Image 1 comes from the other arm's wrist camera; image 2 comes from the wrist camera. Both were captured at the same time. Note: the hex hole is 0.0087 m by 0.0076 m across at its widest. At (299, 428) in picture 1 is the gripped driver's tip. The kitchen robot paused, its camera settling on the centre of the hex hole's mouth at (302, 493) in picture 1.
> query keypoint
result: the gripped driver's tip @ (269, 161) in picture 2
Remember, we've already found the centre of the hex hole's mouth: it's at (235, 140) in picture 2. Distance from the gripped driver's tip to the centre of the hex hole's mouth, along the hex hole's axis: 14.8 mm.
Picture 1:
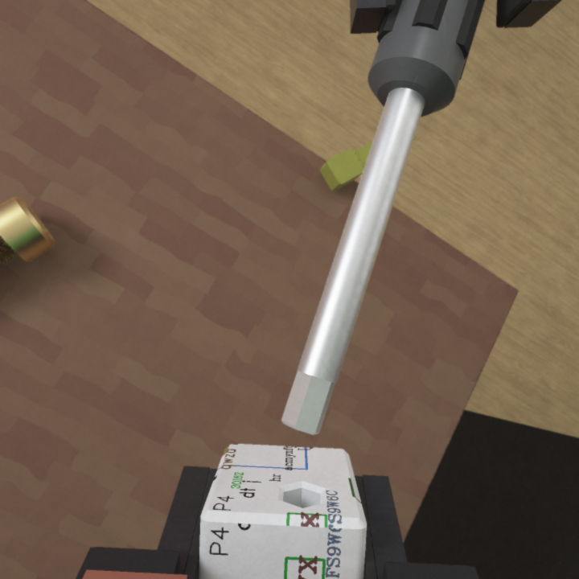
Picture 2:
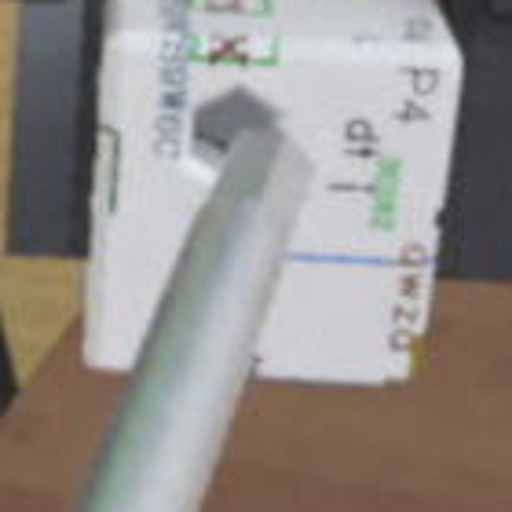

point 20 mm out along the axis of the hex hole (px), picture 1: (307, 394)
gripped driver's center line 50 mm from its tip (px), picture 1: (378, 187)
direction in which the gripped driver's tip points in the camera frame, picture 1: [-0.32, 0.93, -0.16]
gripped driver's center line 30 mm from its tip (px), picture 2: (174, 407)
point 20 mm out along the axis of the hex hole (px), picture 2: (252, 240)
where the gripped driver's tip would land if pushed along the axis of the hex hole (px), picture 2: (254, 92)
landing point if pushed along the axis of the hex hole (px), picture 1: (296, 505)
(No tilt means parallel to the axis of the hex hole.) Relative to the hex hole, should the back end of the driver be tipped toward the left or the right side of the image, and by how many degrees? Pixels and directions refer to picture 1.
Toward the left side, 15.5 degrees
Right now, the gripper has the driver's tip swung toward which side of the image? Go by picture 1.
Left
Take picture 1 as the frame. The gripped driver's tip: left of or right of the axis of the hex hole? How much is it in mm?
left, 1 mm
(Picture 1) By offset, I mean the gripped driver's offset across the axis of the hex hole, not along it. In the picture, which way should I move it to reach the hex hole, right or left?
right
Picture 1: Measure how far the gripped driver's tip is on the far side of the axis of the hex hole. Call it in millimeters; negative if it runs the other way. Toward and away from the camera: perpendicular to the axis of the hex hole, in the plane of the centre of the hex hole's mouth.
-5
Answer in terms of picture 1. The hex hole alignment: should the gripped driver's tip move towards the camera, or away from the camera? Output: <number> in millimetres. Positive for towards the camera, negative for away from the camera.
-5
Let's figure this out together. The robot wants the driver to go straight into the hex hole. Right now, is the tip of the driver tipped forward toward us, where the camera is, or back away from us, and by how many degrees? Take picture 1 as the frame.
Forward toward us, 14.5 degrees.
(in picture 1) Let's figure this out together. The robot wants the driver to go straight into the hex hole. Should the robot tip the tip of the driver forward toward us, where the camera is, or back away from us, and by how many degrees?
Back away from us, 14.5 degrees.
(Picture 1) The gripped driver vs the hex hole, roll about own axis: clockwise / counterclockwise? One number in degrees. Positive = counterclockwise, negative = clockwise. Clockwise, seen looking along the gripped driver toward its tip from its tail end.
-18.4
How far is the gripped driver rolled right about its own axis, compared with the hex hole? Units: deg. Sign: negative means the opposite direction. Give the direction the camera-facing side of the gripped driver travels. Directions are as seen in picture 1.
-18.4
